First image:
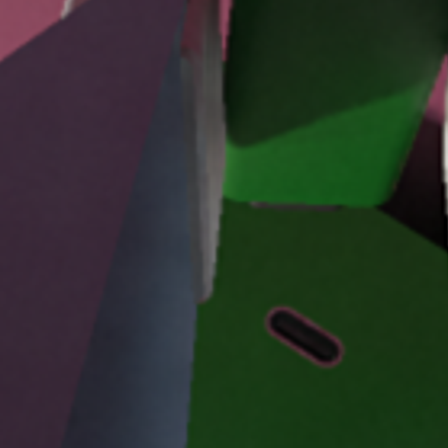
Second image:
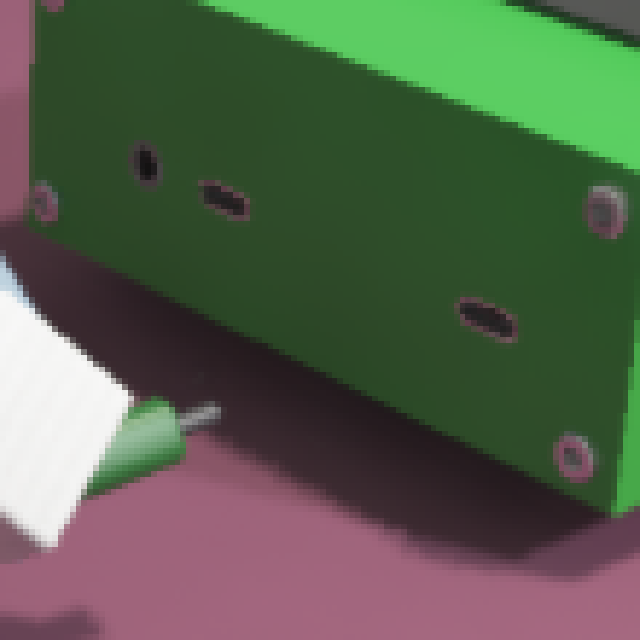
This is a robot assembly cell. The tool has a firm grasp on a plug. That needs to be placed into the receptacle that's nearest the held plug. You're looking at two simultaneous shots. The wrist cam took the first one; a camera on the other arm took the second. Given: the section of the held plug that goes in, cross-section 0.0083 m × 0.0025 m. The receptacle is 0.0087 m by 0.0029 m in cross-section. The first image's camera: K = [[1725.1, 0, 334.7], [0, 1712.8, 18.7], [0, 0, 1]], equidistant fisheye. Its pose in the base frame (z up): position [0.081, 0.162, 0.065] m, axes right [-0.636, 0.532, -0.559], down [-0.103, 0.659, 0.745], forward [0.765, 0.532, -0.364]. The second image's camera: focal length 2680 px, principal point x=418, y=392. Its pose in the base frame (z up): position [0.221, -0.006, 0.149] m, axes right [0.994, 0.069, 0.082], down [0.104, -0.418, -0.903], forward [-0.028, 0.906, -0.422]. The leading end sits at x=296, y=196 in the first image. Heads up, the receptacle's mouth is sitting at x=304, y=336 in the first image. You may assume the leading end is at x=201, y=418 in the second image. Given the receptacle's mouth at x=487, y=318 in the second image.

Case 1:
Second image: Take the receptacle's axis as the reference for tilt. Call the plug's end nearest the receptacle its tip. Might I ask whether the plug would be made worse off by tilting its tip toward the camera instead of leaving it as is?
Yes
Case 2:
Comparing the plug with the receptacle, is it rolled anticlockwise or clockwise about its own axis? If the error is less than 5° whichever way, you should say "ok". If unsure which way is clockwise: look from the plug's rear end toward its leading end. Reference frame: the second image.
anticlockwise
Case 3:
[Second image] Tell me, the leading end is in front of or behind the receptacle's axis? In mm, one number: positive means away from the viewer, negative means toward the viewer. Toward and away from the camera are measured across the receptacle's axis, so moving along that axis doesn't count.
0.1
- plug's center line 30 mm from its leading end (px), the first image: x=335, y=37
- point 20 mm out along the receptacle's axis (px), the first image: x=300, y=282
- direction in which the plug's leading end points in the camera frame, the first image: [-0.11, 0.46, 0.88]
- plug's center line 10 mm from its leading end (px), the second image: x=123, y=447
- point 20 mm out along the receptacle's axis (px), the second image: x=366, y=361
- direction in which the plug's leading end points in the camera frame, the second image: [0.75, -0.30, 0.59]
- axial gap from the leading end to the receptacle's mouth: 44.5 mm
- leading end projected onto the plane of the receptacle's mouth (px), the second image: x=486, y=318
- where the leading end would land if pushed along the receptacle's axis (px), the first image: x=304, y=336
